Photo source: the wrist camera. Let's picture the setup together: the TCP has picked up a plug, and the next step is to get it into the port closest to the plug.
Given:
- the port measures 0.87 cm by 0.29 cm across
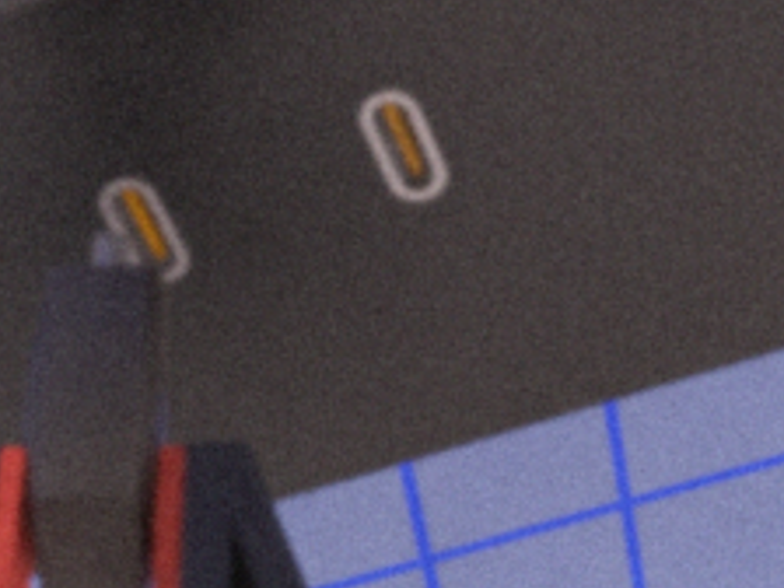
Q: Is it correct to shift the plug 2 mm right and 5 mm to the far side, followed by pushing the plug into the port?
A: Not yet. Turn the plug 21.7° counterclockwise, as seen from its tail end. Then make that move, and slide it straight in.
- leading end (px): [112, 275]
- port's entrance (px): [144, 231]
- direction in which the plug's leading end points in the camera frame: [-0.02, -0.53, 0.85]
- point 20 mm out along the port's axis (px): [132, 416]
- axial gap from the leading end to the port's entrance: 11 mm
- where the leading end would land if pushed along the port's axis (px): [120, 181]
